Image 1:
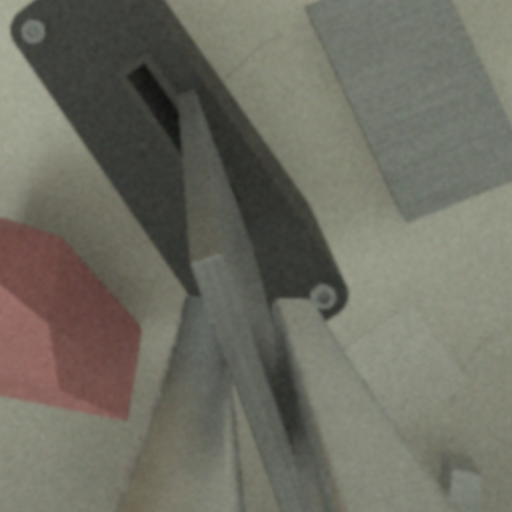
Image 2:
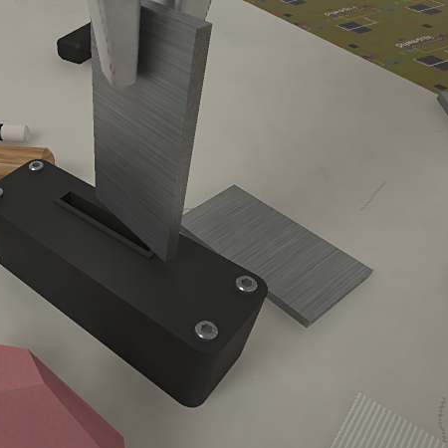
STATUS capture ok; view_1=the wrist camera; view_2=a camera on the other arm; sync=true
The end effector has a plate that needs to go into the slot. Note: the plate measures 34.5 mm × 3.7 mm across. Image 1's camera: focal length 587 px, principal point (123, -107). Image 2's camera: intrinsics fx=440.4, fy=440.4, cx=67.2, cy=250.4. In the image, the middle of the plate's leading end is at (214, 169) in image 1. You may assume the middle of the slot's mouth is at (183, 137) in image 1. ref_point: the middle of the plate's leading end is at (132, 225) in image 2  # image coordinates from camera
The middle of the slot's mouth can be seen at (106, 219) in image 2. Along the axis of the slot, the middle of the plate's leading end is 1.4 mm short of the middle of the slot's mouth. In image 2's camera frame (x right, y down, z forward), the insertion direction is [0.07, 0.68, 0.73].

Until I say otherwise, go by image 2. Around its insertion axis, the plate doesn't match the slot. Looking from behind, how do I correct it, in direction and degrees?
Counter-clockwise by 15°
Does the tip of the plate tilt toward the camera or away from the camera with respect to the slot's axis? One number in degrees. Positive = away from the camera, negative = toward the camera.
-1
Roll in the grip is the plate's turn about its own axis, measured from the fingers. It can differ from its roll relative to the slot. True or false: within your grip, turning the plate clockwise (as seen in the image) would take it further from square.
False
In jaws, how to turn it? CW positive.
+18°
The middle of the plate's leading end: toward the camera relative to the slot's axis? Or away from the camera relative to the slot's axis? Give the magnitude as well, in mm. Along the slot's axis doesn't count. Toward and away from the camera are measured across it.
4 mm toward
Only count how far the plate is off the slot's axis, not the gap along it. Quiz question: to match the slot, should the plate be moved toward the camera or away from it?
Away from it
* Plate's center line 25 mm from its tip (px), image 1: (227, 233)
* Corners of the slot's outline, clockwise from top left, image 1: (125, 75), (145, 62), (241, 200), (222, 213)
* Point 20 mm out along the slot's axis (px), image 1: (186, 182)
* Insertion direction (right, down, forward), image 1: [0.08, 0.00, 1.00]
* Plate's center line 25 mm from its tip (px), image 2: (136, 153)
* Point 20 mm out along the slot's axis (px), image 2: (105, 166)
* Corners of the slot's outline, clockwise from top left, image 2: (59, 198), (70, 191), (159, 241), (148, 251)
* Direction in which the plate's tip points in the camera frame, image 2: [0.07, 0.69, 0.72]
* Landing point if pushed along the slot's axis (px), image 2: (132, 228)
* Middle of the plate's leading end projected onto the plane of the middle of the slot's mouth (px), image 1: (214, 166)
